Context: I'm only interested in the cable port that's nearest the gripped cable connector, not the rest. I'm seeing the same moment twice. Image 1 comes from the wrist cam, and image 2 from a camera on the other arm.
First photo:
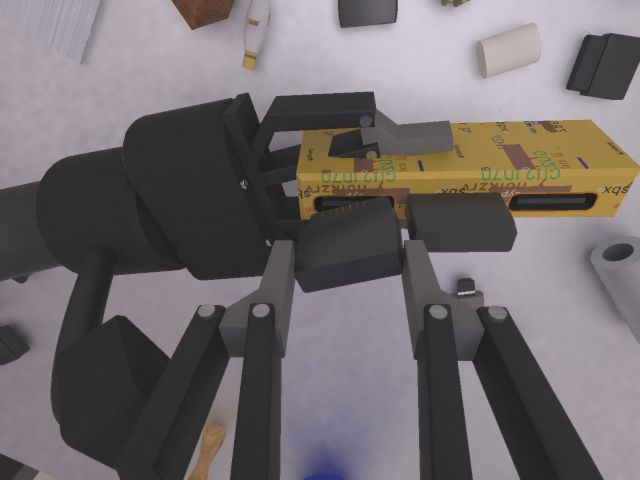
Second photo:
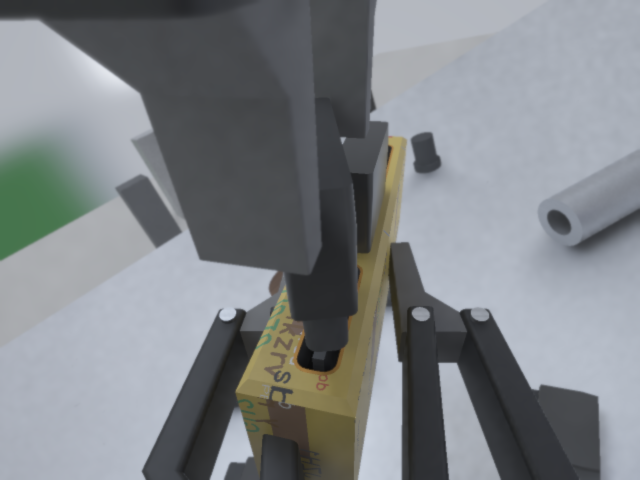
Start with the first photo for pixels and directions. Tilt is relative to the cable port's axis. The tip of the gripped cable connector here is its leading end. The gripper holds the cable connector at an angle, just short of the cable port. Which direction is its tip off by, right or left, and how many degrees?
Right, 2 degrees

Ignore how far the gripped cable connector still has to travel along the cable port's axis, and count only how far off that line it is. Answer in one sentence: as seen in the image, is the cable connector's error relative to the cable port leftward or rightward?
Its error is leftward.

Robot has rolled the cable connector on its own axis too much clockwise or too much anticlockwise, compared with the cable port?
anticlockwise

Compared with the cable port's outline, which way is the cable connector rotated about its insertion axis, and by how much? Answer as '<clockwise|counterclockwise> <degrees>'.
counterclockwise 18

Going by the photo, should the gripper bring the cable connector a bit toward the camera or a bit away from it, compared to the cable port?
A bit away from the camera, 1.8 mm.

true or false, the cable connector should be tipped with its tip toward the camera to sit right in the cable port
true

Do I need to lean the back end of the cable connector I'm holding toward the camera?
No.

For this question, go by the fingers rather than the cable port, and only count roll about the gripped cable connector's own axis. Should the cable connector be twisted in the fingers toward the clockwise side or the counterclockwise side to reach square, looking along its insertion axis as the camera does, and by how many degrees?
the clockwise side, 18 degrees

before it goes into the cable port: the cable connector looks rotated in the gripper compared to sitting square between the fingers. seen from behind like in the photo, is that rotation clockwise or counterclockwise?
counterclockwise

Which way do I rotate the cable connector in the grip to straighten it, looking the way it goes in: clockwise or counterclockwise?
clockwise
